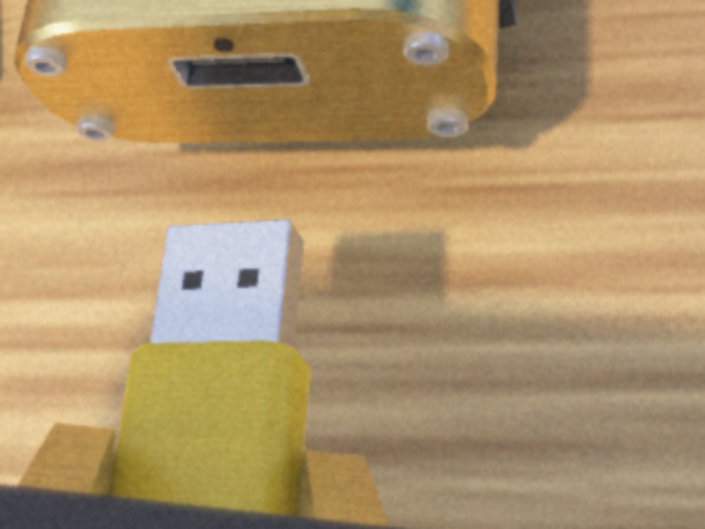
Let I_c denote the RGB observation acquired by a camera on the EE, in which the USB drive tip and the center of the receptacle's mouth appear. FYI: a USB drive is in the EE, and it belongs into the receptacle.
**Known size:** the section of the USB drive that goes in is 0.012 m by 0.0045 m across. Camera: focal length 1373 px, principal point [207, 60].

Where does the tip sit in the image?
[235, 232]
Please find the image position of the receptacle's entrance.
[238, 71]
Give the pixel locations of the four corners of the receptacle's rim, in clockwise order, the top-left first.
[171, 60], [293, 56], [305, 82], [186, 85]
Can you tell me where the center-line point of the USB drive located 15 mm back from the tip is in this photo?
[216, 389]
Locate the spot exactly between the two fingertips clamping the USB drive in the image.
[203, 491]
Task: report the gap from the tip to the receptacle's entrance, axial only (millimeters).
18.6
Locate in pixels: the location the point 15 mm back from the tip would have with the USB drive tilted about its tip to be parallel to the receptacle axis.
[214, 392]
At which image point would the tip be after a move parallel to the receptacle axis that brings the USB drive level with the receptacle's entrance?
[258, 58]
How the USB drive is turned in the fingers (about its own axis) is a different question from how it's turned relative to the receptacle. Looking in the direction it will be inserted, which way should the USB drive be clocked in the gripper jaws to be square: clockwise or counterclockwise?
Clockwise
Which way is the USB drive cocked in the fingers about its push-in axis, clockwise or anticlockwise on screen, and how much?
anticlockwise, 22°
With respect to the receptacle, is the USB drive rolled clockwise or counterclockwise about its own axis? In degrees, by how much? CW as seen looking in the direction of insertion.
5° counterclockwise
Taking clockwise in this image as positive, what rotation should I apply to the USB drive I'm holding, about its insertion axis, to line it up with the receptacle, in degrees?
+5°
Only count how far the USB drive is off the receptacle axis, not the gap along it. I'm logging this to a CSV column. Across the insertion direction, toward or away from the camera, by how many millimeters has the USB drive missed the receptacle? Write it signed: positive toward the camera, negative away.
3.2
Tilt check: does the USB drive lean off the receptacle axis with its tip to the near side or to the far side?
far side
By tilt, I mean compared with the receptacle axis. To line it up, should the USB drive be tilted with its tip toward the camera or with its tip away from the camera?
Tilt it 3° with its tip toward the camera.
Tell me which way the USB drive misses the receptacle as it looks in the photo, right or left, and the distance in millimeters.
Right, 1.8 millimeters
